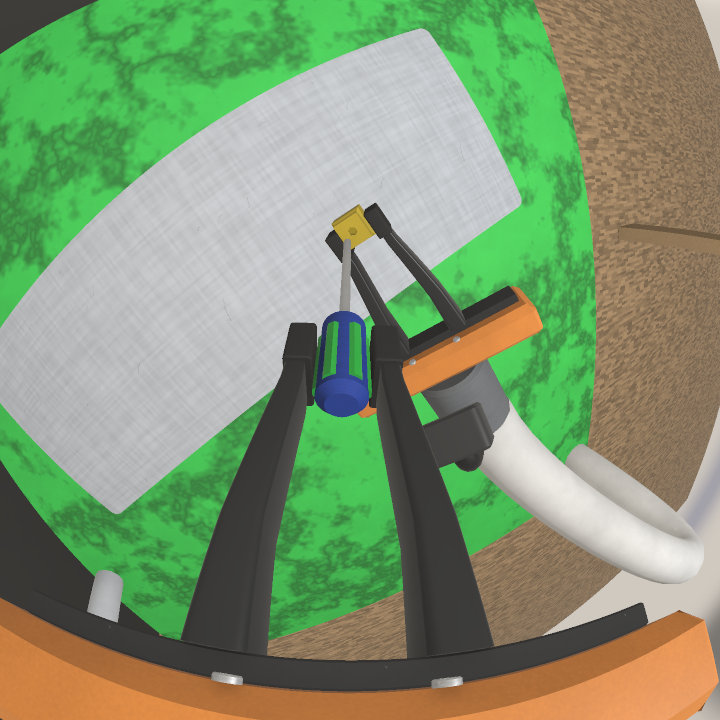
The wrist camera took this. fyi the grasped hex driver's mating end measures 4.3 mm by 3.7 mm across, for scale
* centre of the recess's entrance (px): (352, 231)
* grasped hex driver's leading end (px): (347, 241)
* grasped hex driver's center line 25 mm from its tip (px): (346, 259)
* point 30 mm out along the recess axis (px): (347, 244)
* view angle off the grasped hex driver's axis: 22°
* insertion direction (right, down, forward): [0.07, -0.54, 0.84]
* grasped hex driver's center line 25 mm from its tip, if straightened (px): (342, 252)
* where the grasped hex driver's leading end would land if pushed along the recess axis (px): (347, 241)
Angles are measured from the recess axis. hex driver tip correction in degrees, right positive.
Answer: 5
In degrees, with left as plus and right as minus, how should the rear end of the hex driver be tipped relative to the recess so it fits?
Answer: +5°
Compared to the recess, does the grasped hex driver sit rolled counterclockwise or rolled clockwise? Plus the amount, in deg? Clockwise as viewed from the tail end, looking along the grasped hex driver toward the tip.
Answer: Can't tell exactly from this view: probably between 38° clockwise and 5° clockwise. A closer look or another angle would help.
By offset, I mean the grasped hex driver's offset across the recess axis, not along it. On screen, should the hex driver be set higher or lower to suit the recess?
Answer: higher
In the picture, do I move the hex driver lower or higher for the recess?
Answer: Move it higher in the picture.
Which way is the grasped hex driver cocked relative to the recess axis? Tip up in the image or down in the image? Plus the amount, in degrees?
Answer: 8° up
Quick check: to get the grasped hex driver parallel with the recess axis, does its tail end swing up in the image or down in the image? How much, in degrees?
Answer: 8° up
